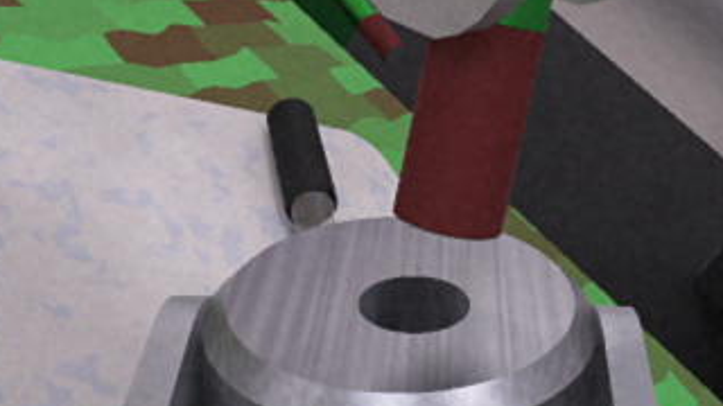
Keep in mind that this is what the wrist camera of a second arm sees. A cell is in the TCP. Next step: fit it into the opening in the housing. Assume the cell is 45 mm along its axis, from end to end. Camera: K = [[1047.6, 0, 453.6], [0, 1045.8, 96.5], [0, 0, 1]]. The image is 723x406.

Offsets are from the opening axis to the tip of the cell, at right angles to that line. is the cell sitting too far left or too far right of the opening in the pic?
too far right

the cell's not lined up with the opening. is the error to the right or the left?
to the right

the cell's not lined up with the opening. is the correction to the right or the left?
to the left

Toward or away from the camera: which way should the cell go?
Away from the camera

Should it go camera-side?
No.

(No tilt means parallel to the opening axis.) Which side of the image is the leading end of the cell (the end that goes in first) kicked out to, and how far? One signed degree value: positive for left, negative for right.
11°

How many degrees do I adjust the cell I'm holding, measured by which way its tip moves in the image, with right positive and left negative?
11°

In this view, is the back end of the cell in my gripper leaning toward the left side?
No

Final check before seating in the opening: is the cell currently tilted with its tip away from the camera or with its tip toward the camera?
It is tilted with its tip 13° toward the camera.

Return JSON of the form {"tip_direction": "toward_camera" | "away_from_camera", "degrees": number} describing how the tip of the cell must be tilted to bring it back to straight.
{"tip_direction": "away_from_camera", "degrees": 13}
